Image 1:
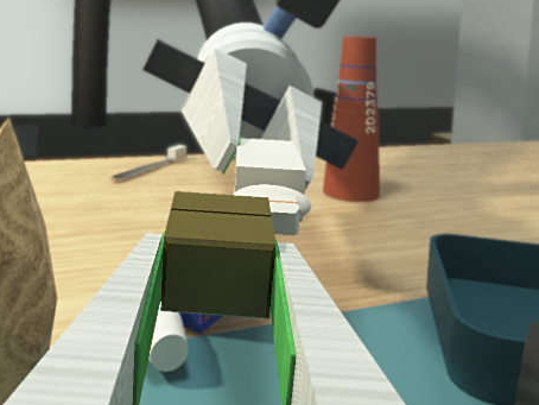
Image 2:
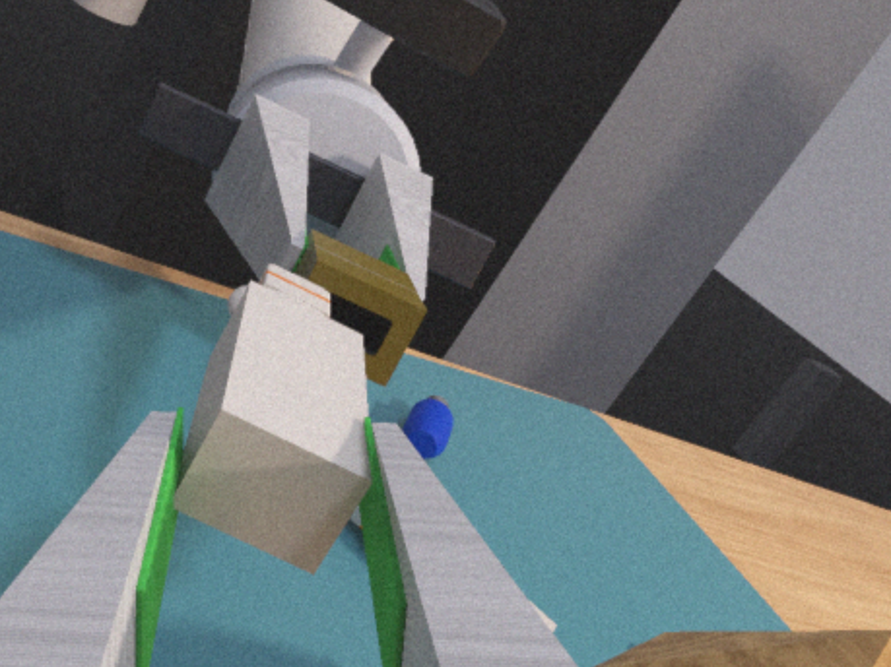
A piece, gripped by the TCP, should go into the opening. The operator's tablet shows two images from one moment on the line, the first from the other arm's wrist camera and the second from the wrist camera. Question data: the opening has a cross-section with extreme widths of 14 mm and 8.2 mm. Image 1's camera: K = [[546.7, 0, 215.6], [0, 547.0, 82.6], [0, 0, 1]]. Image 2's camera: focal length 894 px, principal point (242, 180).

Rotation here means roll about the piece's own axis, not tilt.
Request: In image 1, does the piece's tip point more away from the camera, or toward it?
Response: Toward
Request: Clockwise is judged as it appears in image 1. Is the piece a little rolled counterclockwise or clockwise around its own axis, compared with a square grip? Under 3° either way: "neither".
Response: Counterclockwise
